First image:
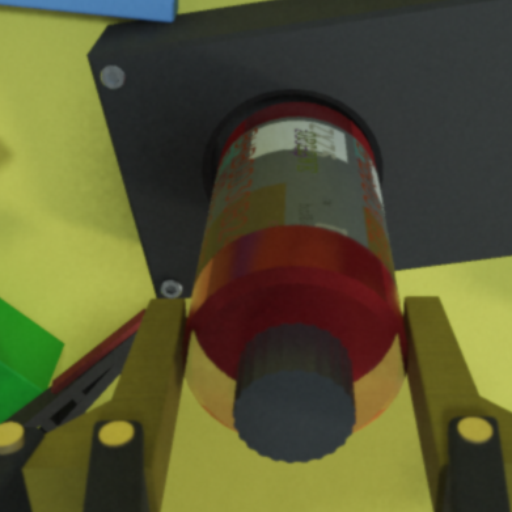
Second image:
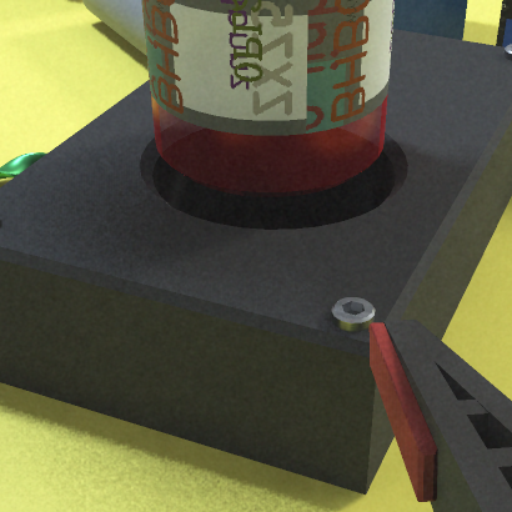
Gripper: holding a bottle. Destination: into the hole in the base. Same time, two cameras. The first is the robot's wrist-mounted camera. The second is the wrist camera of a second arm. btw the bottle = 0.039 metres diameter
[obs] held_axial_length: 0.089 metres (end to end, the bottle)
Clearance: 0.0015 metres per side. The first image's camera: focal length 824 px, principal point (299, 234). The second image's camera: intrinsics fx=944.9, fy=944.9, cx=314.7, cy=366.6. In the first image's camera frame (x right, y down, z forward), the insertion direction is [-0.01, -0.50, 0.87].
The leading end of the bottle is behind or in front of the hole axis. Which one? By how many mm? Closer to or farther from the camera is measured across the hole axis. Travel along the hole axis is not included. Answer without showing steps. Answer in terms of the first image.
1.6 mm in front
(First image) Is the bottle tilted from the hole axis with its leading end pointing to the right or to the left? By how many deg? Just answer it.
1° right
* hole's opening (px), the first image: (292, 175)
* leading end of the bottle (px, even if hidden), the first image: (297, 172)
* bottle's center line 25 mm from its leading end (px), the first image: (296, 221)
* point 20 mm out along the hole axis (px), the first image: (292, 213)
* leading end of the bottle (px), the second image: (270, 146)
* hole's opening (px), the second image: (274, 160)
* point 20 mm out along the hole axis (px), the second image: (274, 45)
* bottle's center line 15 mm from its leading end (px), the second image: (269, 61)
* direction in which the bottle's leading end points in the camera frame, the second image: [-0.02, 0.77, 0.64]
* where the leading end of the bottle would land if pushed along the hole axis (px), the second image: (270, 155)
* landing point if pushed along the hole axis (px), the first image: (297, 169)
